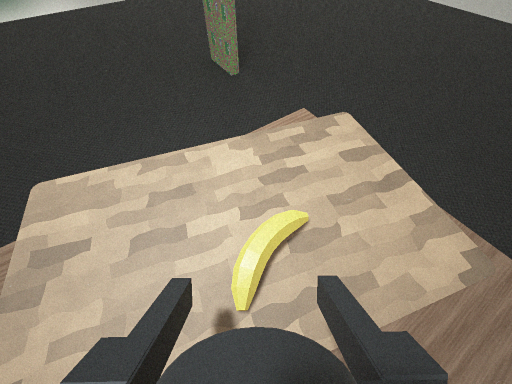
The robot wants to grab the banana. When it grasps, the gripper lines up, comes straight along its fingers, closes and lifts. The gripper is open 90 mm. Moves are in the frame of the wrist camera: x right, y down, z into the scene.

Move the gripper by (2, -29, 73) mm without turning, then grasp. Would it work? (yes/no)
no
